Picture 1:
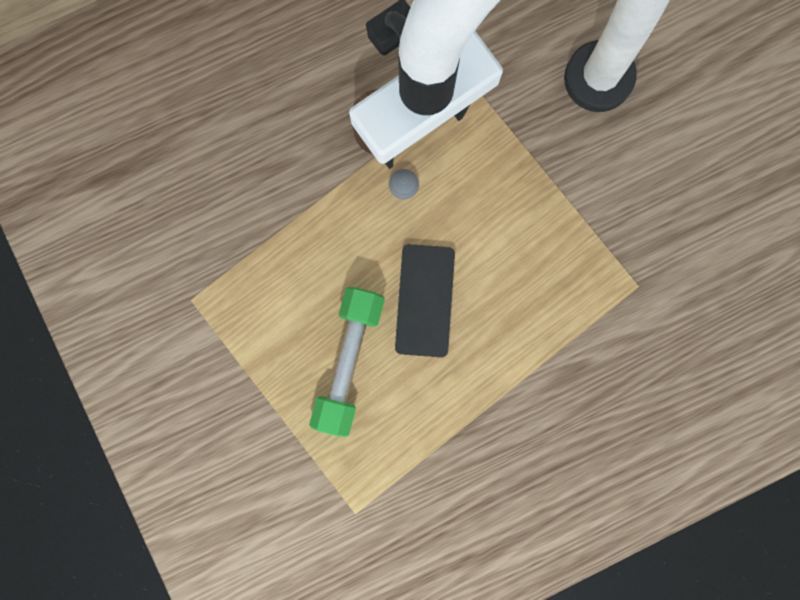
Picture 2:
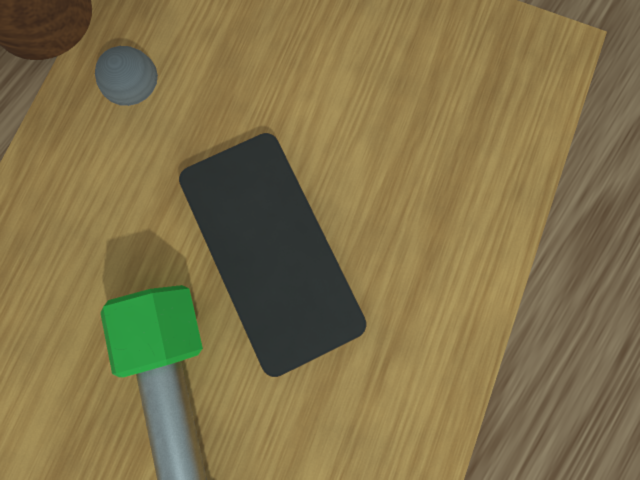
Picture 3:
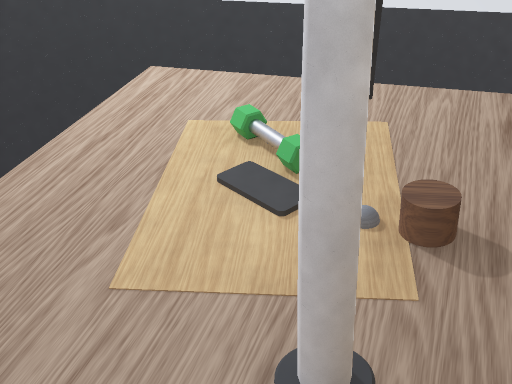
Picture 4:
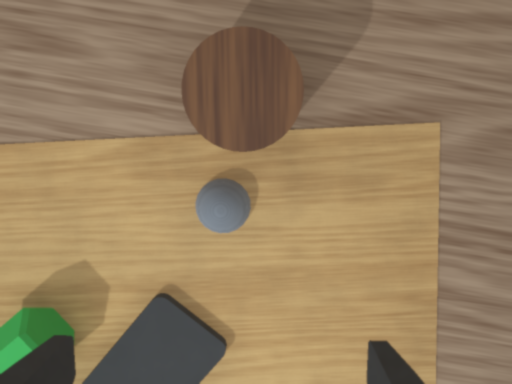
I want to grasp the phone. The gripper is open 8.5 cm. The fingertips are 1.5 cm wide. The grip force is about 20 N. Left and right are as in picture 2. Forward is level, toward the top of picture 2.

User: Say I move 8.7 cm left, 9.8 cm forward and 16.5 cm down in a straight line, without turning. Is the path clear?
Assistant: No.
